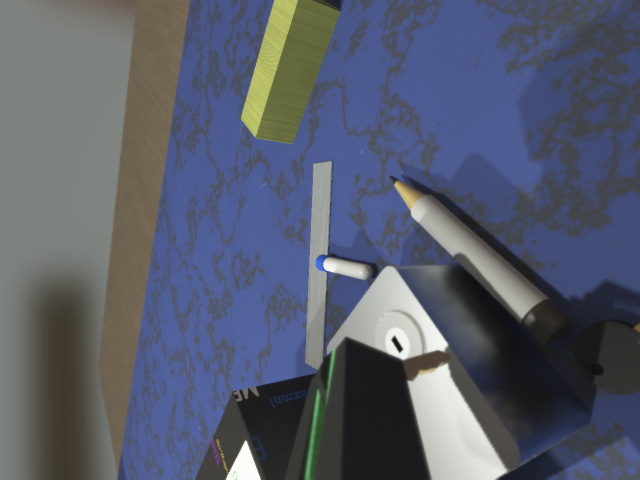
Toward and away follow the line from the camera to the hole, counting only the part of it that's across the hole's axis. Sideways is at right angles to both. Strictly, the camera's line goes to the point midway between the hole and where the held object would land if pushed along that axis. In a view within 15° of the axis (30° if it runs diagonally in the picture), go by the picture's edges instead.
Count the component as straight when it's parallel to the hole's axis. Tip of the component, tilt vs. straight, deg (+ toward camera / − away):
6°

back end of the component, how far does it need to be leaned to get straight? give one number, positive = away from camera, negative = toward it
-6°

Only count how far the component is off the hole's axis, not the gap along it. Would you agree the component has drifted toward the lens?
Yes

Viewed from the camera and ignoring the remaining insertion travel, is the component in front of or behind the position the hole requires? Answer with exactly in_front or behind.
in_front

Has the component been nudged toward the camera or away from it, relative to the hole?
Toward it

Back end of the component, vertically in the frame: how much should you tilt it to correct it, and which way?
2°, up

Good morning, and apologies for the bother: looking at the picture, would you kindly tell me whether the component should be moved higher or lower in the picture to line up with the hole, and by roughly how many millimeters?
Higher, by 8.0 mm
